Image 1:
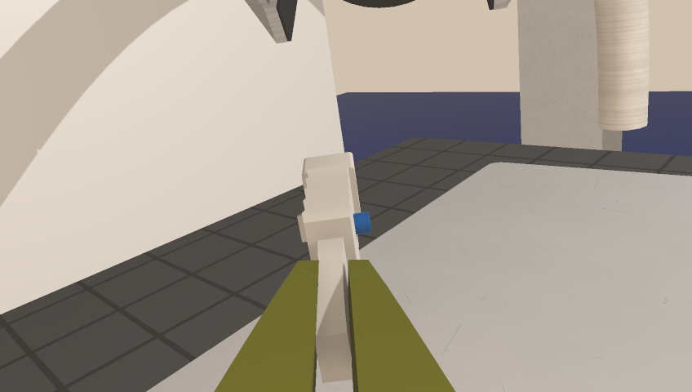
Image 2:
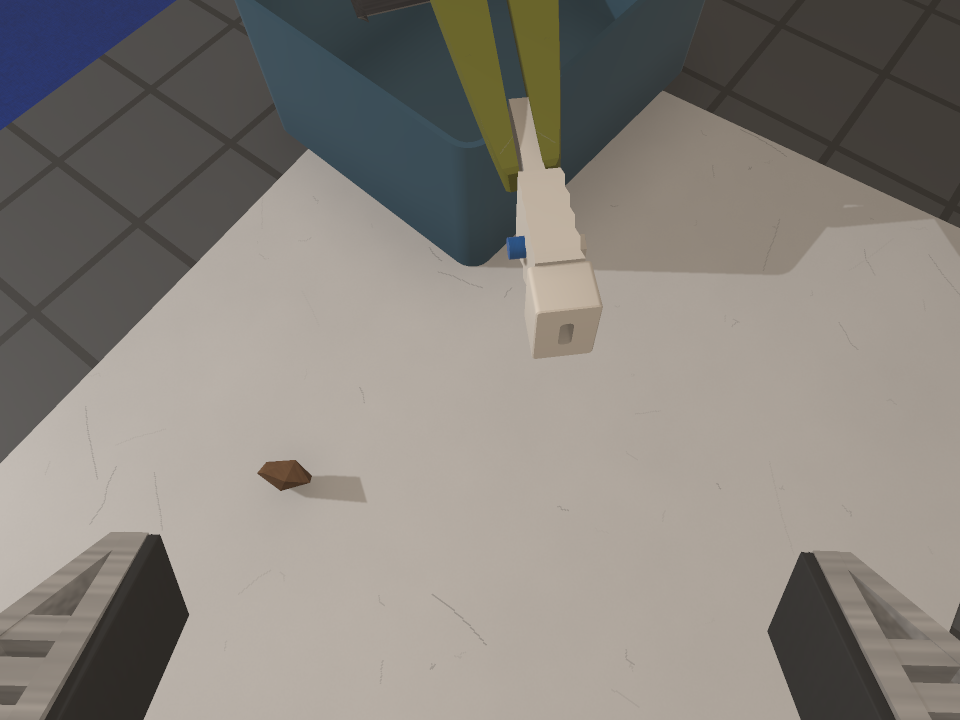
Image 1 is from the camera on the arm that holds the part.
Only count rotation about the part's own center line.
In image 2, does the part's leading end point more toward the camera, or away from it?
Toward

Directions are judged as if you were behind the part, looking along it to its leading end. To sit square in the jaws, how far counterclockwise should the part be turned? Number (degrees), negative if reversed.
-8

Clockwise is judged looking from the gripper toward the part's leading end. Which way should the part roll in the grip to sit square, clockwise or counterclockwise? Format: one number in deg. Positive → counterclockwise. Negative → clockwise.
-8

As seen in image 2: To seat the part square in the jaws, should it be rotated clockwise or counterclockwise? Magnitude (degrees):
Counterclockwise, 8°
